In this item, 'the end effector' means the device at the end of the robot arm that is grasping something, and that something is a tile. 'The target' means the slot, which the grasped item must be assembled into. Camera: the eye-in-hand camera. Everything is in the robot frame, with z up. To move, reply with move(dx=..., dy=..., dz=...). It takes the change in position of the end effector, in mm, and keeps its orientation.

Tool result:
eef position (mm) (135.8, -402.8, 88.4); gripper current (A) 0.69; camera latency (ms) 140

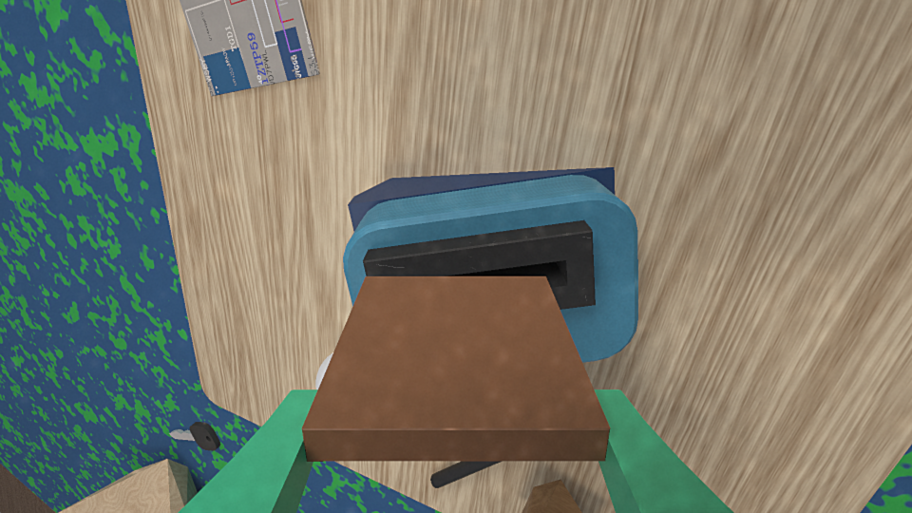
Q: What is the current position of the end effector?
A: (135.8, -402.8, 88.4)
